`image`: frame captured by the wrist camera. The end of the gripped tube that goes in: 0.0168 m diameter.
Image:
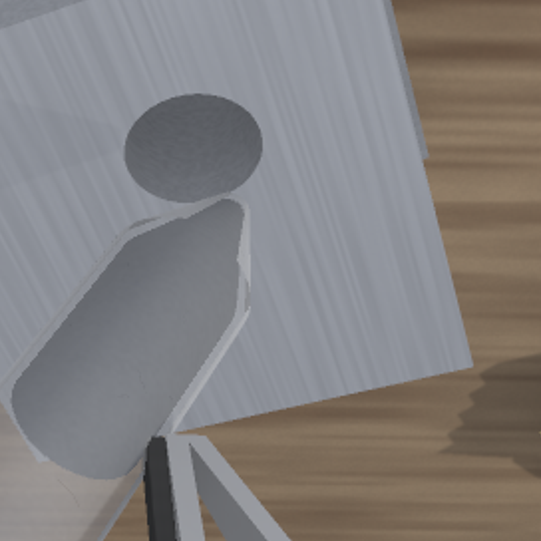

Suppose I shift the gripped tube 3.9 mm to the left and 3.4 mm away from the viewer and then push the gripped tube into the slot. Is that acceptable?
No. Swing the gripped tube's back end 27 degrees to the right and 7 degrees away from the viewer, pivoting on its leading end. Then make that move, and guide it straight in.

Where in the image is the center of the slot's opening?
[192, 150]

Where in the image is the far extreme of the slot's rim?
[199, 202]

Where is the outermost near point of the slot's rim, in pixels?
[186, 94]

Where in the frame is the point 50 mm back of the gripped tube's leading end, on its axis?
[20, 498]

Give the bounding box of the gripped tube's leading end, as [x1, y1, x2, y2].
[215, 192, 249, 222]

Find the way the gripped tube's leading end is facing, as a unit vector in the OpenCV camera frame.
[0.52, -0.59, 0.61]

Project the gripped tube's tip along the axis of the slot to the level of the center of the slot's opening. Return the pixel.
[222, 125]

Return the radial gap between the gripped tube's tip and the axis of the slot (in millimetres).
5.2 mm
